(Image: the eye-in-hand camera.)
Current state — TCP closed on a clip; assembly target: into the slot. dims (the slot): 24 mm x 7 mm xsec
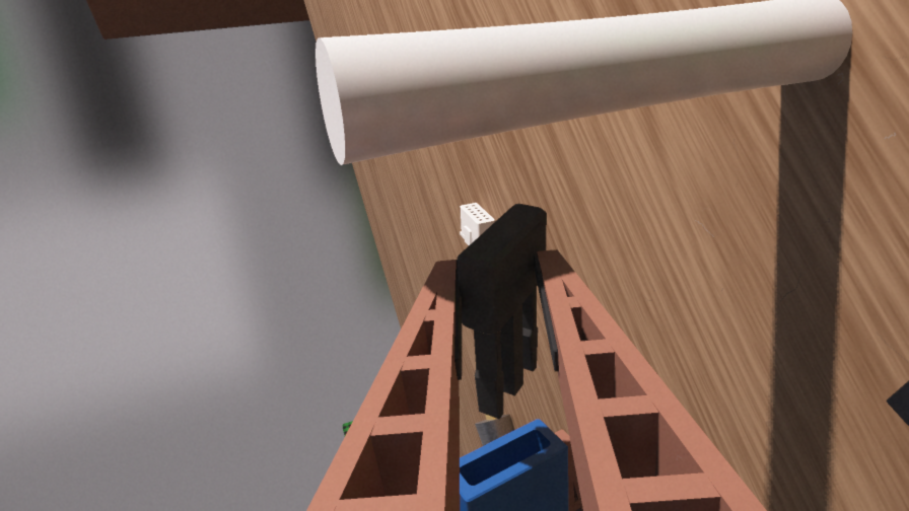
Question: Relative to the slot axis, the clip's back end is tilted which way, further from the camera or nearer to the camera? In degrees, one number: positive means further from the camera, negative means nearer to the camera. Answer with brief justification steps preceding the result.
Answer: If it were straight, the clip would be seen about 50° from end-on
It's seen about 47° from end-on
Its back end leans 50 - 47 = 3° nearer to the camera, so its leading end points further from the camera
Answer: -3
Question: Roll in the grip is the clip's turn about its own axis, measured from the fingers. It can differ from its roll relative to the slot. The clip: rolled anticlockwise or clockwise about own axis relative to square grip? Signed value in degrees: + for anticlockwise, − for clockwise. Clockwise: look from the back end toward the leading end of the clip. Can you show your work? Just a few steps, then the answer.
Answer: Across its leading end, its midline runs from [498, 384] to [519, 391]
Square in the fingers, that would run from [497, 388] to [520, 387]
So it's rolled about 31° clockwise
Answer: -31
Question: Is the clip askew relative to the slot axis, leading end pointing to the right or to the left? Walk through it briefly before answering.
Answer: Leading end at [508, 388]
30 mm back along its center line: [505, 286]
If it were straight, that would be at [501, 282]
The difference has a component of 3.7 px to the right
At about 4.56 px/mm, that's 3.7 / 4.56 = 0.8 mm
Its back end leans asin(0.8 / 30) = 2° that way, so its leading end points to the left
Answer: left
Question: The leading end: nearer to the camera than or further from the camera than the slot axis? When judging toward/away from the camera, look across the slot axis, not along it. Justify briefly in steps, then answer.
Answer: Leading end at [508, 388], slot at [505, 456]
Gap along the axis ≈ 16.0 mm
Pushed straight in, it lands at [512, 436]
Its miss has a component of 19.7 px further from the camera
Scale that way ≈ 2.95 px/mm
Offset = 19.7 / 2.95 = 6.7 mm
Answer: further
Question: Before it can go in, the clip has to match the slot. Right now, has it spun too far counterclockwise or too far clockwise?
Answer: counterclockwise
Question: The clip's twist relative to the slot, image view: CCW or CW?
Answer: CCW
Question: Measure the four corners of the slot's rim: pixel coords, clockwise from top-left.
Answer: [456, 468], [536, 428], [552, 444], [471, 487]
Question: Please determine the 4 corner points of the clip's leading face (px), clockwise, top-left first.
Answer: [517, 359], [537, 366], [499, 419], [478, 411]
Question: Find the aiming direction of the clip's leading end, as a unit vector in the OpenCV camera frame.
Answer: [0.06, 0.85, 0.52]
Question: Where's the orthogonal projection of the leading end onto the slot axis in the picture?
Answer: [501, 407]
